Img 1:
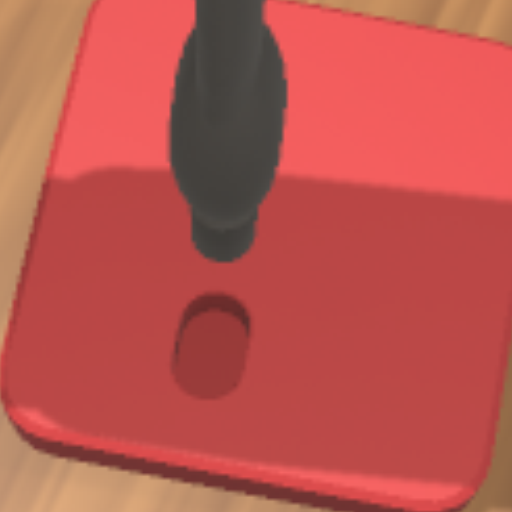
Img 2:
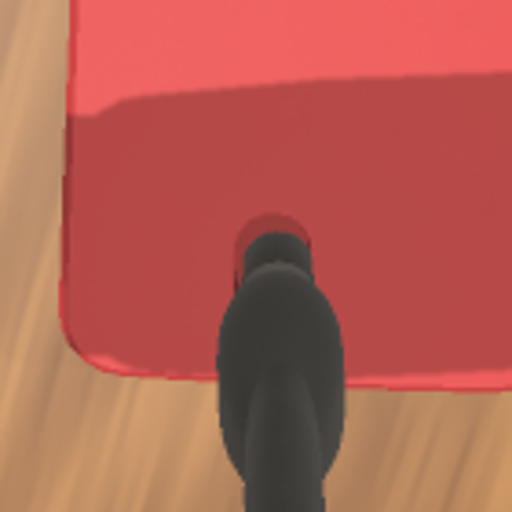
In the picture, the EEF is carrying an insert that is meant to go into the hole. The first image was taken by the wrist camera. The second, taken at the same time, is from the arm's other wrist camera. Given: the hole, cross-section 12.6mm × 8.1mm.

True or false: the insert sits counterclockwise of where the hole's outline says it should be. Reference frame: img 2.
True.
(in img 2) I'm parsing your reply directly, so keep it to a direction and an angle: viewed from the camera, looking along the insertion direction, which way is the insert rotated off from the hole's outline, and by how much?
counterclockwise 4.9°
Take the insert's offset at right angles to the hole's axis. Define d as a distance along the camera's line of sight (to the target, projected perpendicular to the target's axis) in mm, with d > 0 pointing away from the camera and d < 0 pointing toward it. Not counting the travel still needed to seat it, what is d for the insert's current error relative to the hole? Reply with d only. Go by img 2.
-7
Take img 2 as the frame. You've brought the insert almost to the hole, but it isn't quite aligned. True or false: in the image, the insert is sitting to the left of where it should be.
False
